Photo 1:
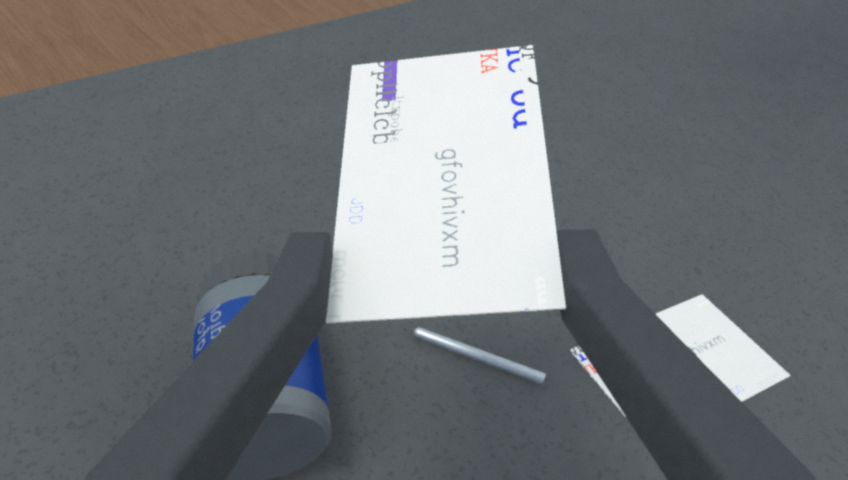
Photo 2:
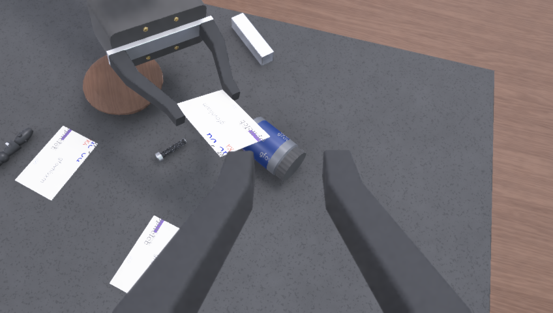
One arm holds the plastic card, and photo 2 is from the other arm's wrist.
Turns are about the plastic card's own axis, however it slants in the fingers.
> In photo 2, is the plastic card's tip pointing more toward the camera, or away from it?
Toward

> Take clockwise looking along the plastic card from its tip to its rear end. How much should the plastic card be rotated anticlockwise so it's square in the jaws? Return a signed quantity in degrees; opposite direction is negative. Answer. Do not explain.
7
